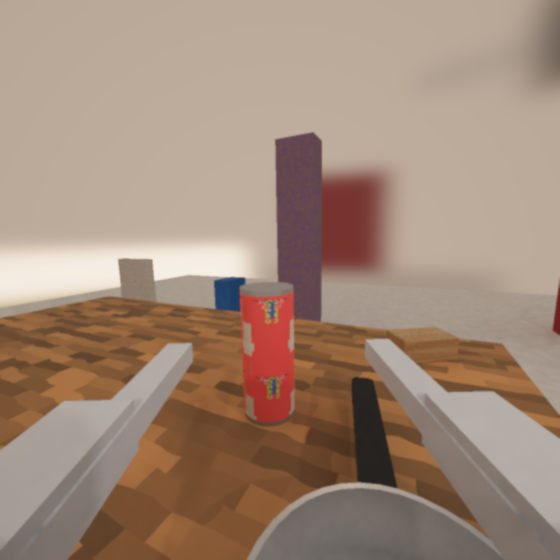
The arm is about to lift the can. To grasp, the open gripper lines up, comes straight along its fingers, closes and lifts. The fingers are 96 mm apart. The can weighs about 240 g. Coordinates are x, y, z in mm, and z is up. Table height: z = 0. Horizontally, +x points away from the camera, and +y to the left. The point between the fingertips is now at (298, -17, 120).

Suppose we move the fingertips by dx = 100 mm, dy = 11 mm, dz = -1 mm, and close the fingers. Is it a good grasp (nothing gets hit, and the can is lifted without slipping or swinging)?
No
